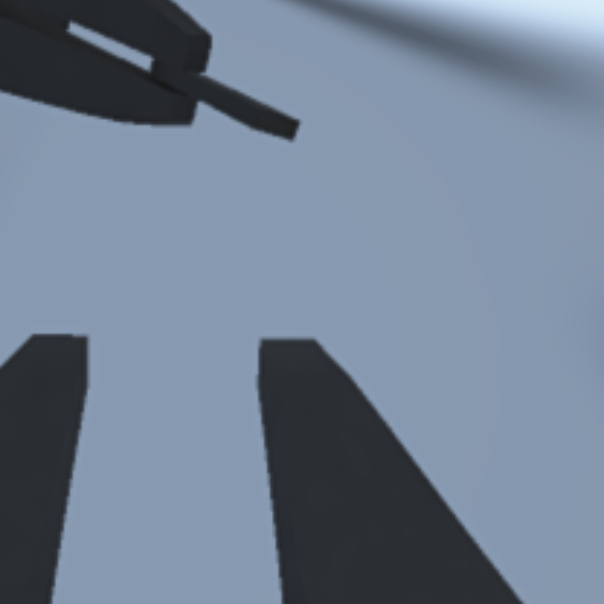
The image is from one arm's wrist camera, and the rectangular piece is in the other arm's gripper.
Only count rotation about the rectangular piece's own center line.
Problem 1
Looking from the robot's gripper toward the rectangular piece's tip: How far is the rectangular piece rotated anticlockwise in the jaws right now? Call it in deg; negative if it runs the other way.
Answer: 7.4
